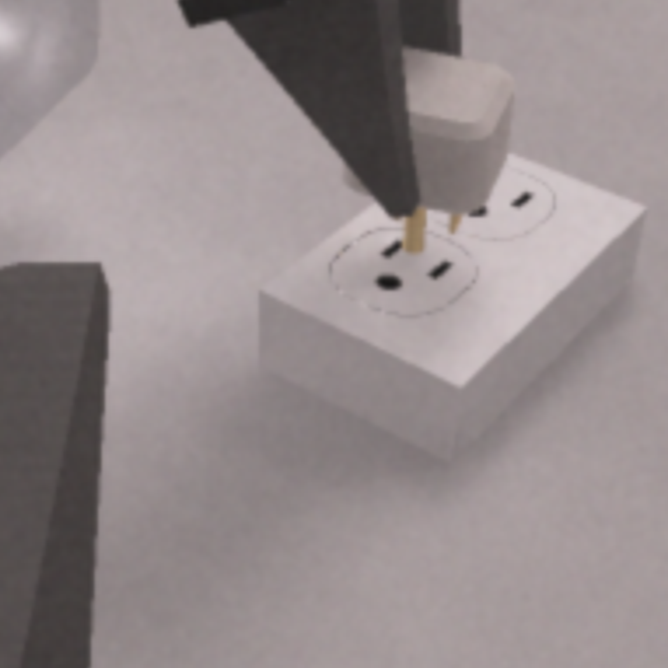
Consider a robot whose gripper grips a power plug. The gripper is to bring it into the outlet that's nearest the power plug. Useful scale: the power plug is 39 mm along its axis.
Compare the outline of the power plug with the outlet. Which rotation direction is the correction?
Clockwise
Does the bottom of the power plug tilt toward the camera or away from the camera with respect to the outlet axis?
away
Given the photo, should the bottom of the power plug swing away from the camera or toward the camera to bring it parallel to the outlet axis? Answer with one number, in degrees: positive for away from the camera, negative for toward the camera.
-3
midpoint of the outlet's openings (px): (403, 269)
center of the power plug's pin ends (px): (421, 233)
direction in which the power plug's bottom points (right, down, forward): [-0.03, 0.77, 0.64]
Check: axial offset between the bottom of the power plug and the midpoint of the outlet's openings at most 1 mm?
no
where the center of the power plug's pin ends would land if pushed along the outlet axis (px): (419, 259)
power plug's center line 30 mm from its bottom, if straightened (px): (431, 115)
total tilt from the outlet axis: 4°
